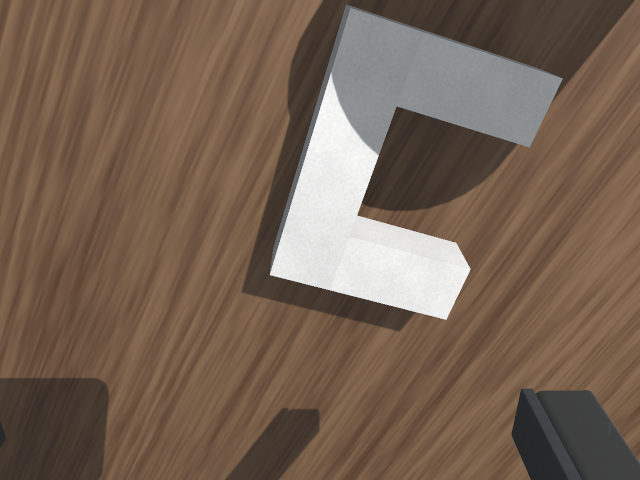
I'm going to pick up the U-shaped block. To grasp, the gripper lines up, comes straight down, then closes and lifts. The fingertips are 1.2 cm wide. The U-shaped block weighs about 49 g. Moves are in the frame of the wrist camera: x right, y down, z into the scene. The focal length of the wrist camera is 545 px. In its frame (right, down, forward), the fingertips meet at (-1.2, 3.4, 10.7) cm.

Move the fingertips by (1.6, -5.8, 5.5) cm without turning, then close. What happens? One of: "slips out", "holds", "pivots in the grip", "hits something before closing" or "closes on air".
holds

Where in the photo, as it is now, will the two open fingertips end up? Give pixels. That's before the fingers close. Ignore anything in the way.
(161, 158) and (502, 159)

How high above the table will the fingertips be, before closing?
0.7 cm
